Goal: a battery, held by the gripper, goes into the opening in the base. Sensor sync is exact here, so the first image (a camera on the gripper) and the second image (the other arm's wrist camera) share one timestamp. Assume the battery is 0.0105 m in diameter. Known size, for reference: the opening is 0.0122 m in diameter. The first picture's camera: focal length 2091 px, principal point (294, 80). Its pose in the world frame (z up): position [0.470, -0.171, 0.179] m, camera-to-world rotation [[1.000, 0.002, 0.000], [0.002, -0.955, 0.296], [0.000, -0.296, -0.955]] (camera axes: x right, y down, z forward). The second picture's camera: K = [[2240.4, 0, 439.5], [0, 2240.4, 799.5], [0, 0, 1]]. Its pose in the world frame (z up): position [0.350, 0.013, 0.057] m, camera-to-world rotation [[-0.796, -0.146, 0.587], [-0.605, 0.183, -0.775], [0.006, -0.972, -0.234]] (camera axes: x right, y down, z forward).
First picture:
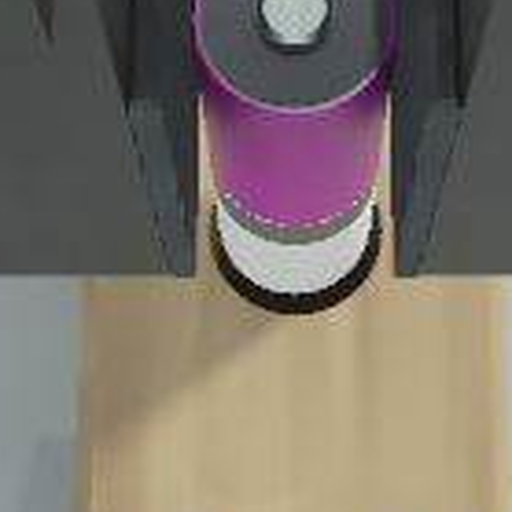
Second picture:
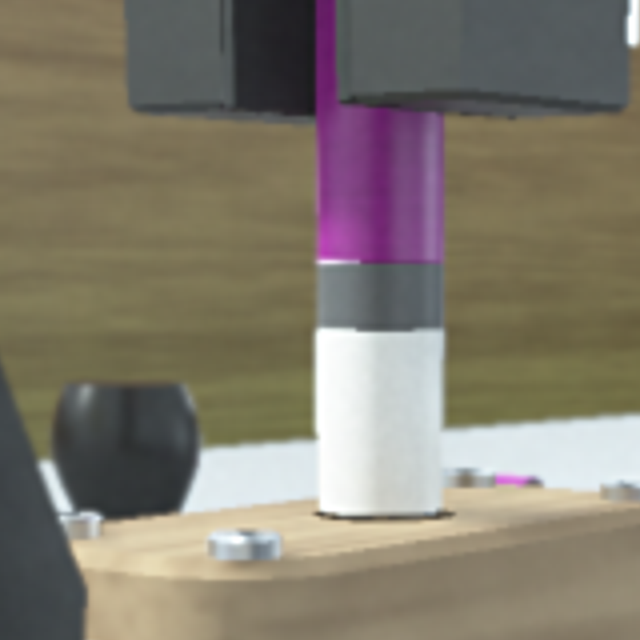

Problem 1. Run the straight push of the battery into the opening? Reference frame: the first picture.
Yes. It's lined up and straight, so push it straight in.

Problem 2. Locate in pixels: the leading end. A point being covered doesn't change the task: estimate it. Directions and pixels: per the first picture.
(294, 221)

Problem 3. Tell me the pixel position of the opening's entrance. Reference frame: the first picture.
(295, 230)

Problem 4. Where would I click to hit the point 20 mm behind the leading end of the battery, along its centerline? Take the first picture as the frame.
(294, 144)

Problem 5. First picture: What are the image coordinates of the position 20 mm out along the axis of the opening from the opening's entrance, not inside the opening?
(295, 155)

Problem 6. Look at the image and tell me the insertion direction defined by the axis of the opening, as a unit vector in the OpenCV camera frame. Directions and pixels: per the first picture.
[0.00, 0.30, 0.96]

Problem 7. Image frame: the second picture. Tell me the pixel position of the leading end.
(381, 512)

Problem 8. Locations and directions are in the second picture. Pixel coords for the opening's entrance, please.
(384, 513)

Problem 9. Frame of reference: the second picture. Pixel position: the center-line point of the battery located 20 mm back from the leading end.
(380, 272)

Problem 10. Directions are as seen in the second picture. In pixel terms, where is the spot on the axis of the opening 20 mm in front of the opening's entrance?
(384, 274)

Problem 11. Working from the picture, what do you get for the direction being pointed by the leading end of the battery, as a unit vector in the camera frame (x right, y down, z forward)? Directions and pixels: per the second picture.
[0.00, 0.97, 0.24]

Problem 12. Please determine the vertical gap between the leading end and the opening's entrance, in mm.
0.2

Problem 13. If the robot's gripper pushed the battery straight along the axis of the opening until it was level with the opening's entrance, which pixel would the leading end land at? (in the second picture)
(381, 514)

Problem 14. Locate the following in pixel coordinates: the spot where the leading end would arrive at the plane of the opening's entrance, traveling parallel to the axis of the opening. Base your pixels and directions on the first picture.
(294, 221)

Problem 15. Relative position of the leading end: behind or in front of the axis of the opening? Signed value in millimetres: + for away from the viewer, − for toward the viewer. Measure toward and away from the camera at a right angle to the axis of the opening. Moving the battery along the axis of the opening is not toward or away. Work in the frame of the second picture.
-0.5

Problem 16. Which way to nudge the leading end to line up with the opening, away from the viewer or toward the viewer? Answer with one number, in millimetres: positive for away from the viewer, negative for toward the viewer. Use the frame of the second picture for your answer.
0.5
